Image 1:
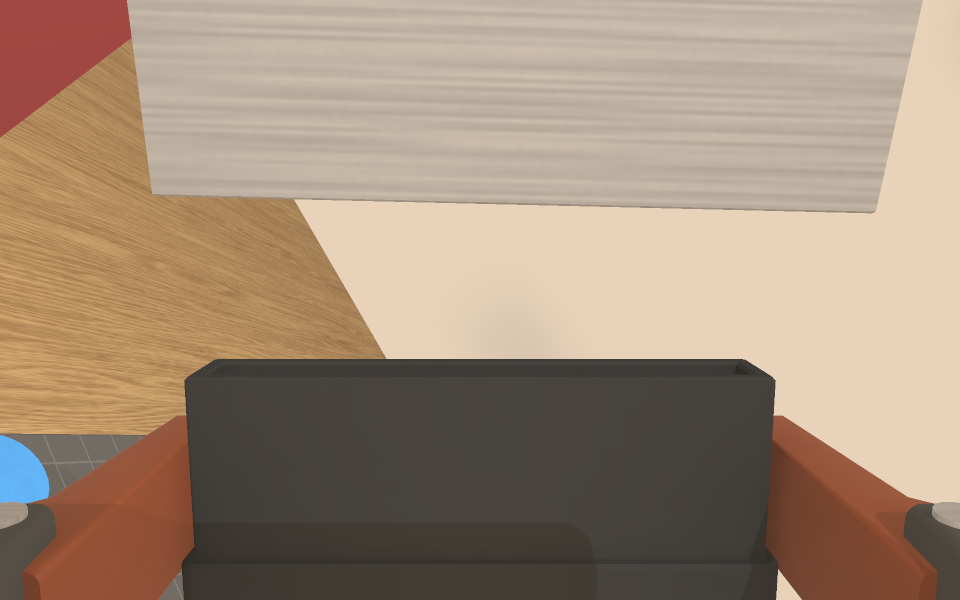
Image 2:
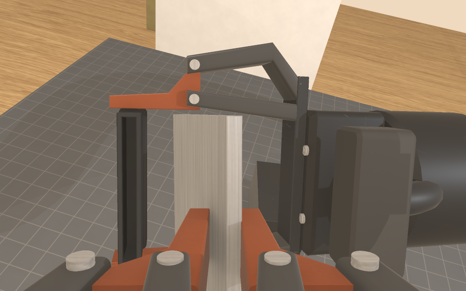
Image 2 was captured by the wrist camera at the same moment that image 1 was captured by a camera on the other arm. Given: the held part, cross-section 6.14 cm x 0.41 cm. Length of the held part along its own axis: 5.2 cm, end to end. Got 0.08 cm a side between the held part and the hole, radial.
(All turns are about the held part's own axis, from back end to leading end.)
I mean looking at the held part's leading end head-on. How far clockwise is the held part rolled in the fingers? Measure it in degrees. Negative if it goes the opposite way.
0.5
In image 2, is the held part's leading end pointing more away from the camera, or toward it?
Away
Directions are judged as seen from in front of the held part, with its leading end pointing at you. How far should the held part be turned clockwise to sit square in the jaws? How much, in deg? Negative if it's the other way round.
-0.5
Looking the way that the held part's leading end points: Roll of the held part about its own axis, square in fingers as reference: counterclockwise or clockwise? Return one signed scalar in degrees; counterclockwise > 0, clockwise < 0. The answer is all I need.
0.5
